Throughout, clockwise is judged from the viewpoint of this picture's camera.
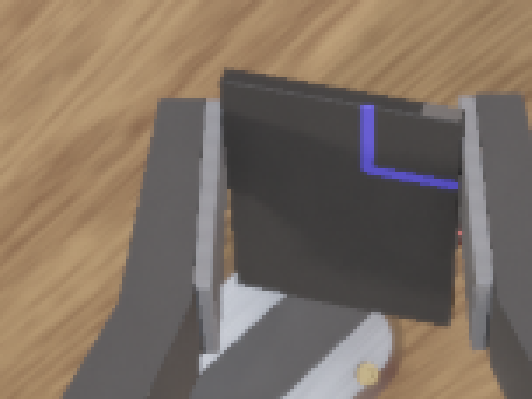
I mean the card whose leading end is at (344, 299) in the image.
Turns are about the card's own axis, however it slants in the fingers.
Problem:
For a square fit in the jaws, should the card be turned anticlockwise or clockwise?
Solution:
anticlockwise
